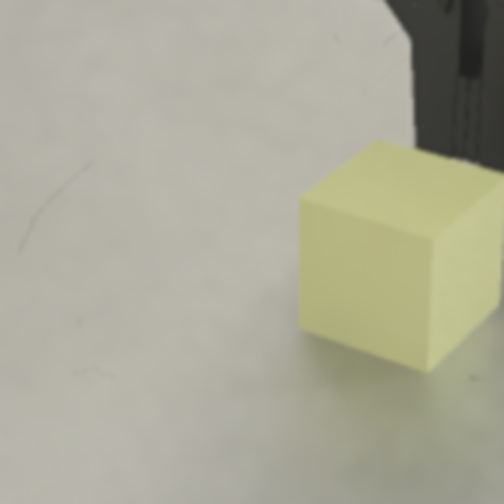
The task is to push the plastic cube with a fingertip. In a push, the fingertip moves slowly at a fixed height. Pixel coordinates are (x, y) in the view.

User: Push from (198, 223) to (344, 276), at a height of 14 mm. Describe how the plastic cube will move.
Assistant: It slides, and turns counterclockwise by about 25° (seen from above).
